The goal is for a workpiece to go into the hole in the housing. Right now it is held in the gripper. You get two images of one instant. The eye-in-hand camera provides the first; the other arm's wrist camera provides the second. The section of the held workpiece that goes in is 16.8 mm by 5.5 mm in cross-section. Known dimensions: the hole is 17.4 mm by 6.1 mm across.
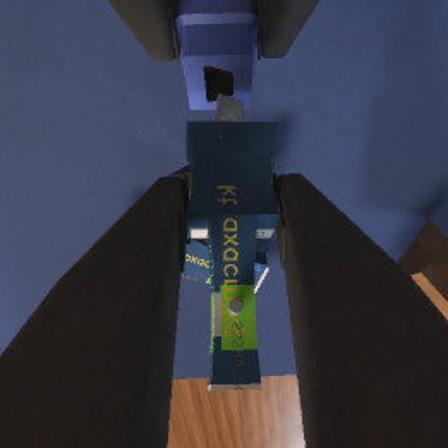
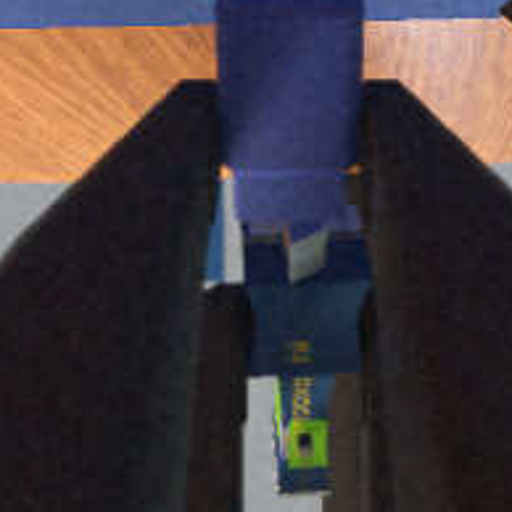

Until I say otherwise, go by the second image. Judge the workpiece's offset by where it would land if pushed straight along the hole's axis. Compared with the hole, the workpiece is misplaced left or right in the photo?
Right

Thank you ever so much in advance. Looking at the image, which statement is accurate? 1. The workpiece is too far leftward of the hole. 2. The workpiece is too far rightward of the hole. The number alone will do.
2
